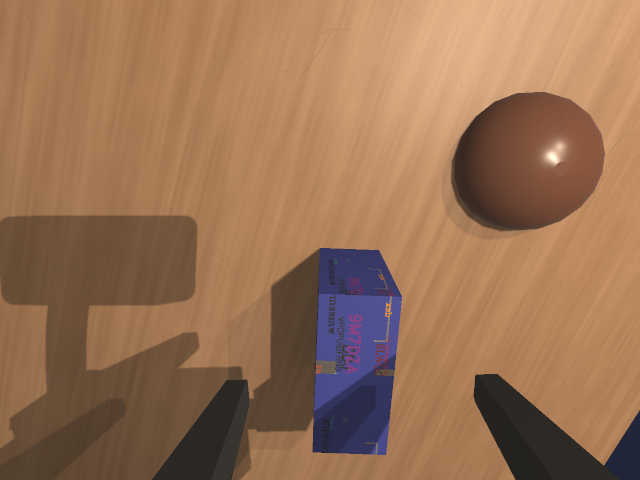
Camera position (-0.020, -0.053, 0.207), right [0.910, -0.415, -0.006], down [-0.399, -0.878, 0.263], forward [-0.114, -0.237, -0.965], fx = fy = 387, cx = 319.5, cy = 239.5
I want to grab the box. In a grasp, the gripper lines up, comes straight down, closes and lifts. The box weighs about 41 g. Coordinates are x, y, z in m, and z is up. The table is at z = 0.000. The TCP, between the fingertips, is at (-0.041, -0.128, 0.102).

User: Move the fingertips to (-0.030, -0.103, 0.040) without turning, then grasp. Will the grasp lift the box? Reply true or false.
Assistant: false
